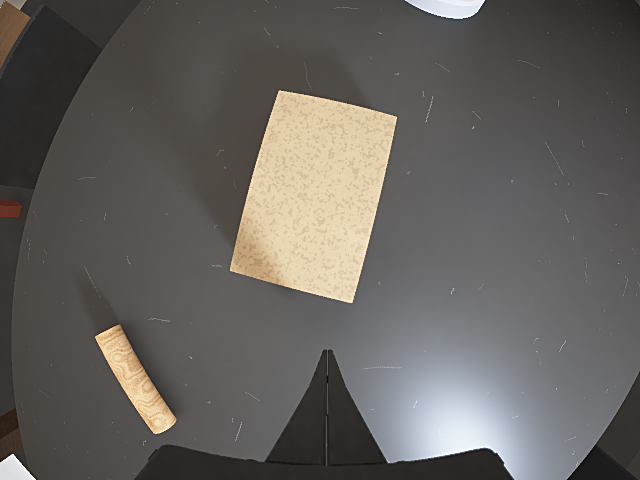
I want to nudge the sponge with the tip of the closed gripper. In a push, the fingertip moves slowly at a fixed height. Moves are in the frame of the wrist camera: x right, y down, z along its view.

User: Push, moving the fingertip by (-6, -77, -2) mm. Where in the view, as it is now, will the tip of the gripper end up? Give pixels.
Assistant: (317, 217)

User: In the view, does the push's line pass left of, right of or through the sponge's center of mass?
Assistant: Through it

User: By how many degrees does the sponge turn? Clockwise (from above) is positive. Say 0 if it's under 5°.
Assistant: 0
